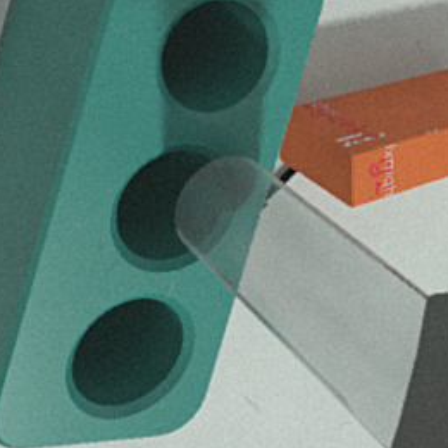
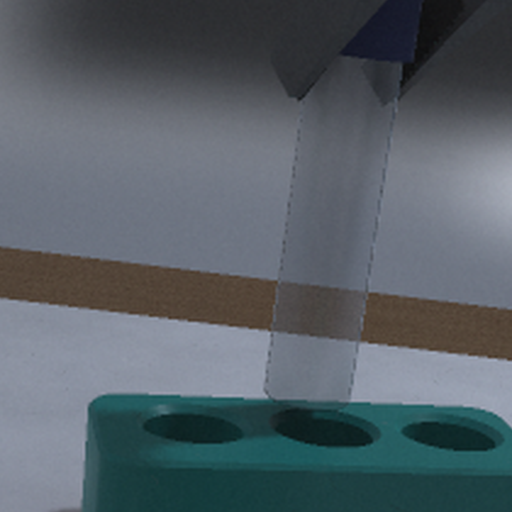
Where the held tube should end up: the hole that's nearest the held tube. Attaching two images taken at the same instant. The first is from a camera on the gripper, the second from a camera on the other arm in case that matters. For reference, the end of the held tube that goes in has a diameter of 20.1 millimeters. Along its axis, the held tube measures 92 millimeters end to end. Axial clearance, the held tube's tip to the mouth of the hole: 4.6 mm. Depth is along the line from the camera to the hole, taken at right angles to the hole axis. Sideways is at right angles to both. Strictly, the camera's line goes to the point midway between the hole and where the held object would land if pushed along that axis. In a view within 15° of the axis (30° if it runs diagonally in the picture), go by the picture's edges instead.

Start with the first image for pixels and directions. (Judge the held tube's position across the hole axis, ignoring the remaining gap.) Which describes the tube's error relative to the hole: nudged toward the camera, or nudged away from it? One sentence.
It's nudged away from the camera.
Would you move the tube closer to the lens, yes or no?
Yes
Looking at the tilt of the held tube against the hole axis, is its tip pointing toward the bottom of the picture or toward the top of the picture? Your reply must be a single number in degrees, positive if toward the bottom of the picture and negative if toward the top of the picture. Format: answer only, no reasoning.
-1
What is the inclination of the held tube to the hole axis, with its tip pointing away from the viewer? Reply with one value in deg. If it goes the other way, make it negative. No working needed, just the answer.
1
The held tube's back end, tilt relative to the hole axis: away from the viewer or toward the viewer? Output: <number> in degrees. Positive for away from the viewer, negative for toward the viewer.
-1
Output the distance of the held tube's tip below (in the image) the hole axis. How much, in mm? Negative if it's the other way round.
-6.2
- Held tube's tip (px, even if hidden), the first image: (222, 203)
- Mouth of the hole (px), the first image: (176, 209)
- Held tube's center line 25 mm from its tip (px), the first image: (285, 259)
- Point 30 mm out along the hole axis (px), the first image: (252, 276)
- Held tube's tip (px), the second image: (306, 398)
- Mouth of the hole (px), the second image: (325, 427)
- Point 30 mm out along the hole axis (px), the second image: (341, 299)
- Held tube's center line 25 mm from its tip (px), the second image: (321, 293)
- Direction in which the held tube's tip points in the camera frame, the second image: [-0.14, 0.93, 0.35]
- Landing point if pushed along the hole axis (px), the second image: (304, 416)
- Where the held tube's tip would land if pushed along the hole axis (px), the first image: (211, 195)
